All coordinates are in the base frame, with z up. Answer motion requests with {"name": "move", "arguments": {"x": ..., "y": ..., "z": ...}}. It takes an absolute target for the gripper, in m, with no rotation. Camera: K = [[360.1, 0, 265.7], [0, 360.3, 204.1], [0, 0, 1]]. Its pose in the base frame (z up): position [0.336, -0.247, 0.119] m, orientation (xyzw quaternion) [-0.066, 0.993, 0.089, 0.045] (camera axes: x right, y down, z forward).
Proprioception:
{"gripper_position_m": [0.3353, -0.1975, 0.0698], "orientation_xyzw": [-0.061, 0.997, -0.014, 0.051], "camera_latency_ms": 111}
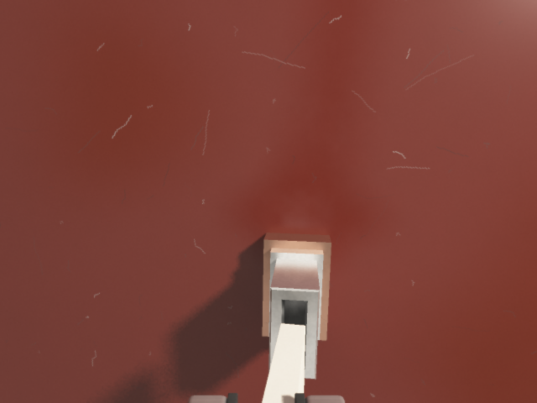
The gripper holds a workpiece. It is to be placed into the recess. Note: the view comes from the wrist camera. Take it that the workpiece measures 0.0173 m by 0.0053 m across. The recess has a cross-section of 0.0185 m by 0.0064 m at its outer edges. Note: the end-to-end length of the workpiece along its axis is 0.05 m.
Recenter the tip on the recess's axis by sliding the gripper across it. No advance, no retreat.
{"name": "move", "arguments": {"x": 0.3354, "y": -0.1975, "z": 0.0698}}
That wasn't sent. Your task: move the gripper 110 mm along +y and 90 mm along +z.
{"name": "move", "arguments": {"x": 0.3353, "y": -0.0875, "z": 0.1598}}
